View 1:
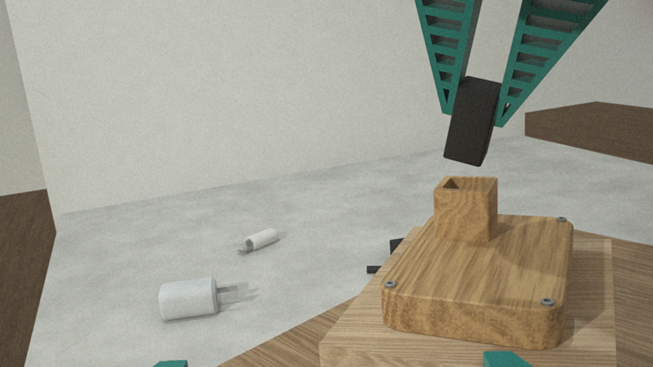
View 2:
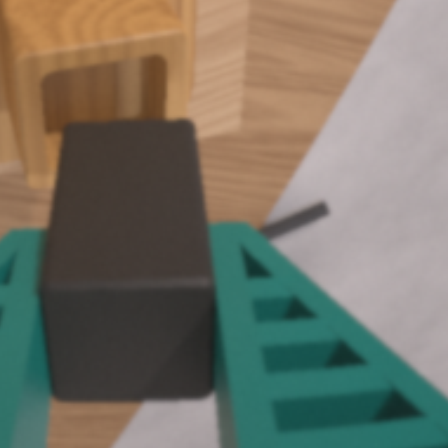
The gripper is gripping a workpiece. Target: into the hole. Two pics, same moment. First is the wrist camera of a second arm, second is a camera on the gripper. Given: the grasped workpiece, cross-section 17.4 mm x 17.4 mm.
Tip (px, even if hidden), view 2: (131, 174)
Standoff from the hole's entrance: 13 mm

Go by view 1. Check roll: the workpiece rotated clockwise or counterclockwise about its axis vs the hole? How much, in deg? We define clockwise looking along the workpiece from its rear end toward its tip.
0°

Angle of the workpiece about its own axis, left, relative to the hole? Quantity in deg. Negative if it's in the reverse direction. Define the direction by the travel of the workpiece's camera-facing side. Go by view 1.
0

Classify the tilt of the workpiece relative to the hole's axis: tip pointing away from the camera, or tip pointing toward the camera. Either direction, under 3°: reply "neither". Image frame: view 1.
Away

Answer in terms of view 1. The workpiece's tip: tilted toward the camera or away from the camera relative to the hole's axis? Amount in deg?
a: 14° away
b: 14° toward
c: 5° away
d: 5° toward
a
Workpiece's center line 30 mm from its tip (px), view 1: (479, 94)
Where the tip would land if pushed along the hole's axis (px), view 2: (106, 115)
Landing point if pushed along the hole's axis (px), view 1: (465, 183)
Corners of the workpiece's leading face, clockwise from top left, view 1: (452, 143), (486, 152), (479, 167), (443, 157)
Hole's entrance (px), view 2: (106, 114)
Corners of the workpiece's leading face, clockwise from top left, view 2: (66, 123), (191, 119), (191, 222), (75, 225)
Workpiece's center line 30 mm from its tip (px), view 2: (130, 322)
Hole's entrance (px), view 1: (465, 183)
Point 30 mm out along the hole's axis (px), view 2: (166, 262)
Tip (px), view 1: (465, 155)
